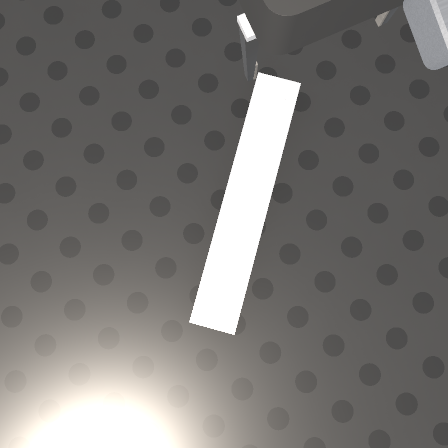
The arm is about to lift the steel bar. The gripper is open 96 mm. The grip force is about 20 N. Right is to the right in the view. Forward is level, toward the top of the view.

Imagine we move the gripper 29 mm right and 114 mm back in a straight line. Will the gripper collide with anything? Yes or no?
No
